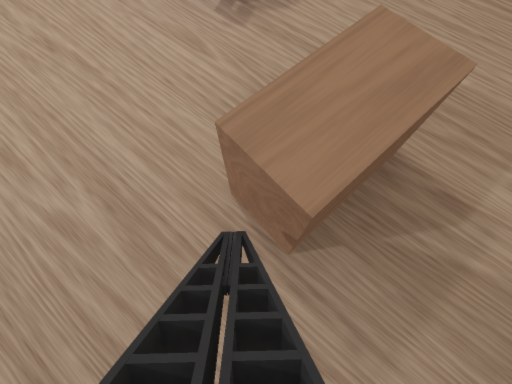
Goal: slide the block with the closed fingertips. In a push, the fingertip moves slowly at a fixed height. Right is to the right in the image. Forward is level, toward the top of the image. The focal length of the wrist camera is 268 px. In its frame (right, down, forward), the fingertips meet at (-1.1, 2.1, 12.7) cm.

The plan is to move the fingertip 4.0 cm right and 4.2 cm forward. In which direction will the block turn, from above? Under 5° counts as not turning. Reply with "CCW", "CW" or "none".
none
